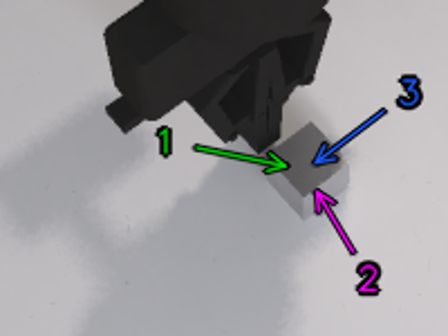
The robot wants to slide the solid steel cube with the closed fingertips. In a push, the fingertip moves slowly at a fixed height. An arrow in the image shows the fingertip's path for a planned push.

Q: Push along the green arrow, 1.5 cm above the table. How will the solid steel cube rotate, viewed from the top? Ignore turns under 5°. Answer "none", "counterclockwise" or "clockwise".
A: counterclockwise
